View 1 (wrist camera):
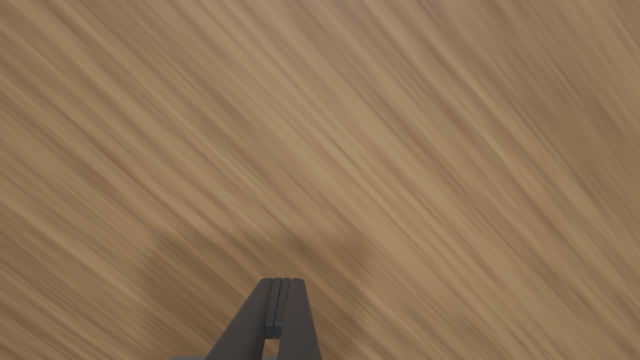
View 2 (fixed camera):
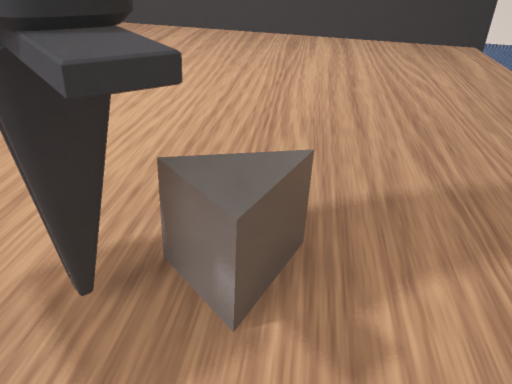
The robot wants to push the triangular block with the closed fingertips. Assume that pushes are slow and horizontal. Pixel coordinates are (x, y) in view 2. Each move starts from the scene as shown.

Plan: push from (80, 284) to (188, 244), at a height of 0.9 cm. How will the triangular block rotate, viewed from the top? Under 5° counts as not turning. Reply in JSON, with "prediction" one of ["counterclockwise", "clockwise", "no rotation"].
{"prediction": "clockwise"}

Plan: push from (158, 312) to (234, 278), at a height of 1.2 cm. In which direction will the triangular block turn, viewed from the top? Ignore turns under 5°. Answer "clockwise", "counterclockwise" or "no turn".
counterclockwise

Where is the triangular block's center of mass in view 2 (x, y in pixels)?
(236, 225)
